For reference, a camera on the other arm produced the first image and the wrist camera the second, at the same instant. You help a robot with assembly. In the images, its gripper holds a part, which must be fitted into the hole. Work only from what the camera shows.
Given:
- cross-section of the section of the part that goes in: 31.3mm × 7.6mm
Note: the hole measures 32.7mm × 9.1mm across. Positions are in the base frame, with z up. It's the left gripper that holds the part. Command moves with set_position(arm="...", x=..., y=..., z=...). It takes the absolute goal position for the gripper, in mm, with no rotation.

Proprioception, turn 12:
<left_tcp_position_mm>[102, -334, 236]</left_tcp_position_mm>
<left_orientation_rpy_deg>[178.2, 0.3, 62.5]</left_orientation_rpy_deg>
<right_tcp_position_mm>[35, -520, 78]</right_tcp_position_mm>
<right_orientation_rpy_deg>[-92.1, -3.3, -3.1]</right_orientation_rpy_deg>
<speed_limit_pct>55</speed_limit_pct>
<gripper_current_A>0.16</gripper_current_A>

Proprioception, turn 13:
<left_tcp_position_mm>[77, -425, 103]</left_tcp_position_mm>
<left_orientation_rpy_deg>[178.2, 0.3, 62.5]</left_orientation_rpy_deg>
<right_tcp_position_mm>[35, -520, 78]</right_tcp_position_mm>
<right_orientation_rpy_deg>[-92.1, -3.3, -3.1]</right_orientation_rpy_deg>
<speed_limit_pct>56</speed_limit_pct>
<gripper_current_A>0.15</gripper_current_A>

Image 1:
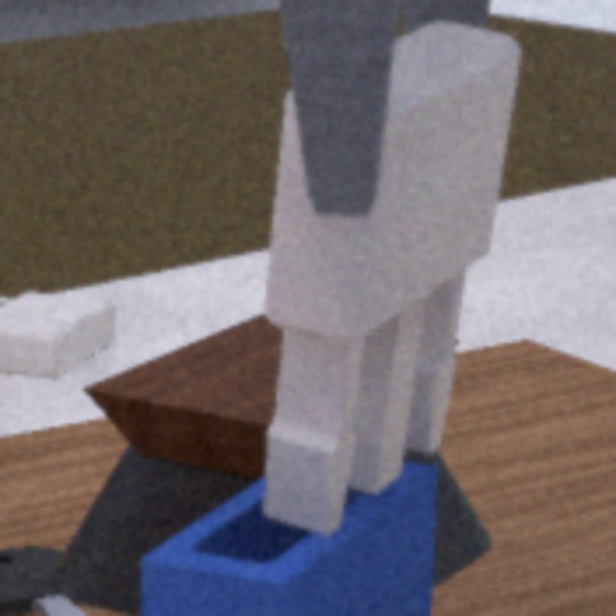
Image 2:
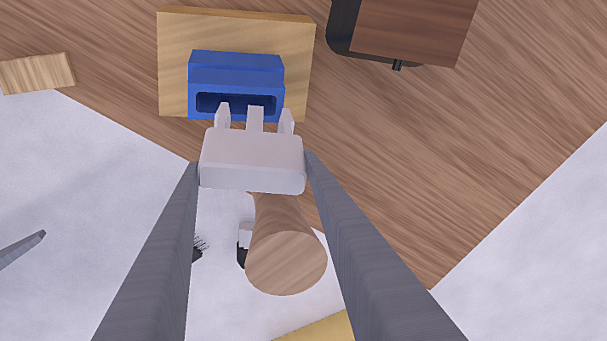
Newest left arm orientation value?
[178.2, 0.3, 62.5]
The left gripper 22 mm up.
set_position(arm="left", x=77, y=-425, z=125)
